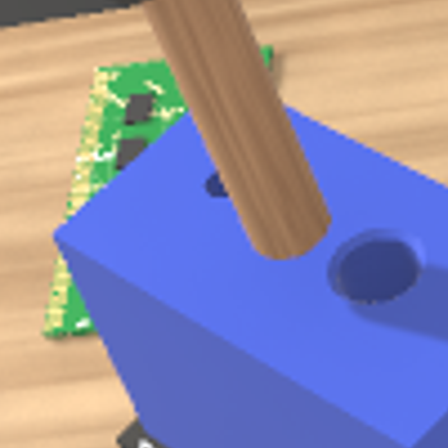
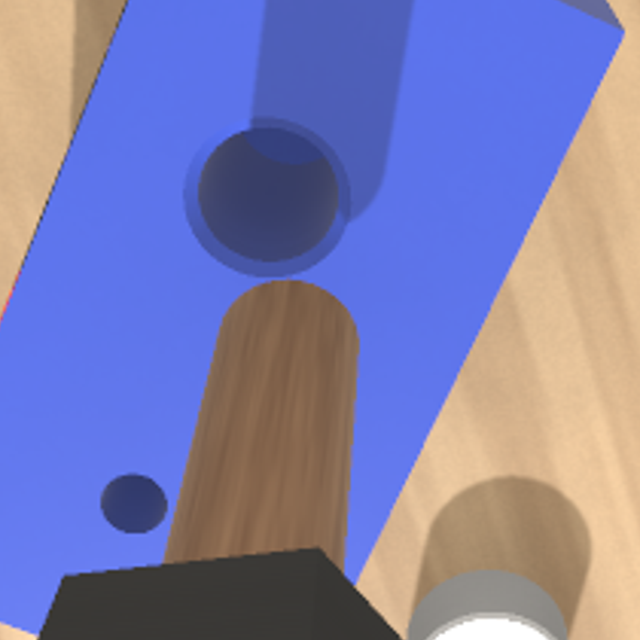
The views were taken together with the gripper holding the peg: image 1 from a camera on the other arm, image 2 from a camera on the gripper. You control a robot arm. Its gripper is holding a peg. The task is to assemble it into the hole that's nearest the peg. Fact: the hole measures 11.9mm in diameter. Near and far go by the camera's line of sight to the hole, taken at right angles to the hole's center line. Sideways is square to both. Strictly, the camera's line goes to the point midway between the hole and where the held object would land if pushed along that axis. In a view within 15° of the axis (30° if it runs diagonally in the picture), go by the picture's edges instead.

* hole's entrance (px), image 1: (376,265)
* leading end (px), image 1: (294,236)
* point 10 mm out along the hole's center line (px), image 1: (360,215)
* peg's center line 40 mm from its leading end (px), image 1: (197,18)
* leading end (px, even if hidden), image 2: (290,335)
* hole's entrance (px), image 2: (267,198)
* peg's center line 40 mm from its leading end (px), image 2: (248,602)
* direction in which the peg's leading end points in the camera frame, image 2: [-0.06, -0.41, 0.91]
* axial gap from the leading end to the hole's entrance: 7 mm
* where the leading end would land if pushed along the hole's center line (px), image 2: (295,308)
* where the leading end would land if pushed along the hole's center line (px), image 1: (307,270)
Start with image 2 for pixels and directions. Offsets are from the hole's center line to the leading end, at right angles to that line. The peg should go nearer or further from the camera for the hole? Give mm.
Nearer, 9 mm.
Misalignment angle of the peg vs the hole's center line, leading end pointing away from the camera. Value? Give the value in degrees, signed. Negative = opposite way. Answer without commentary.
-4
